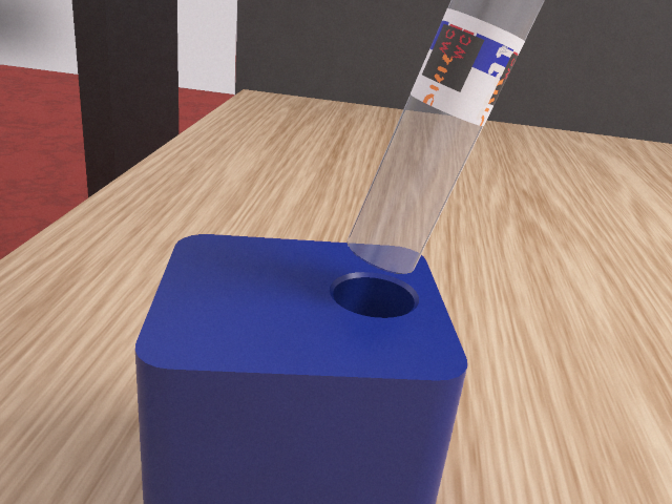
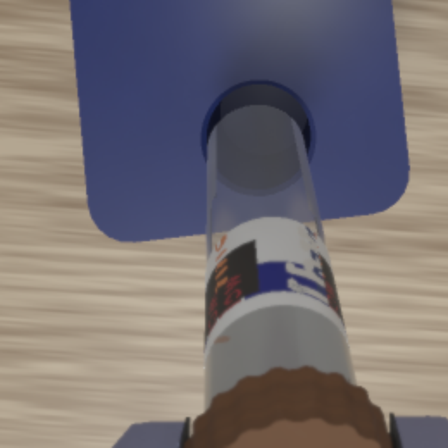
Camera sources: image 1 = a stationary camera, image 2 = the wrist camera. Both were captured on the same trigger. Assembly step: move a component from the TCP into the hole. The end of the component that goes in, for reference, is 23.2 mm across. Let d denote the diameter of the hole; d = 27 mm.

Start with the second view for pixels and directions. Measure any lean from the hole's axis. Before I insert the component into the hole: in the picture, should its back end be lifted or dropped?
Lifted
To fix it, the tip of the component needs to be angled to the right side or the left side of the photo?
It needs to be angled to the right side.
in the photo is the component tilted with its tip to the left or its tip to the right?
left
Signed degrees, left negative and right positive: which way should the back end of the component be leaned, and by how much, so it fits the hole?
-5°
